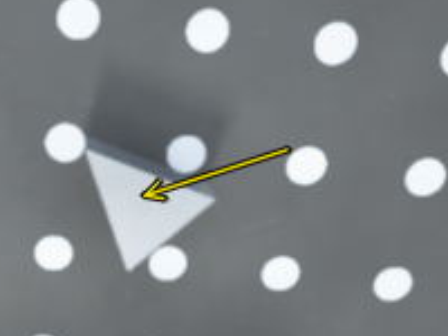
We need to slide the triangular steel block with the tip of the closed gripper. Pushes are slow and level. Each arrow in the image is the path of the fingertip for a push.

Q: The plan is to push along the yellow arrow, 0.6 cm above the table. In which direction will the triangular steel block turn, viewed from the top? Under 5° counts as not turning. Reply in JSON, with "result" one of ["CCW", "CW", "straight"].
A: {"result": "CW"}
